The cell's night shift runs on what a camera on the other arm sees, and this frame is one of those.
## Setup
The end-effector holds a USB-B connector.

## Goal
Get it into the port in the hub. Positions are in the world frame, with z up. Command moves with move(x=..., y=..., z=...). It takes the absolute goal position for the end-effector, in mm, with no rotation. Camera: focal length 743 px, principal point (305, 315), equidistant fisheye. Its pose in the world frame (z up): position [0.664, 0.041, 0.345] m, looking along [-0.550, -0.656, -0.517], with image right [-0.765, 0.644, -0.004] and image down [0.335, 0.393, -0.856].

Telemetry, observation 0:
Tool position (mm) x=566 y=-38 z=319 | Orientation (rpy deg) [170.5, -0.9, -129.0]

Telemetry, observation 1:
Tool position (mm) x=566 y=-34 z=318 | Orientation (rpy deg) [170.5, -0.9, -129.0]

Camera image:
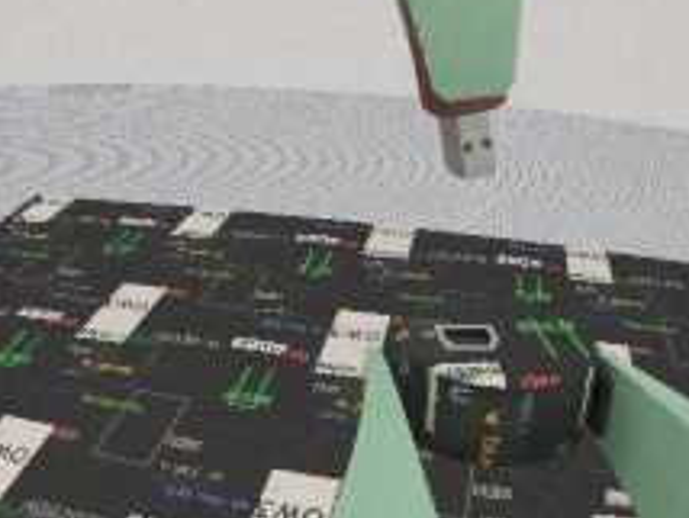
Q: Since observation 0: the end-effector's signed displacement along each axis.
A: x=0 y=4 z=-1

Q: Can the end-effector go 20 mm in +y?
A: move(x=566, y=-14, z=318)
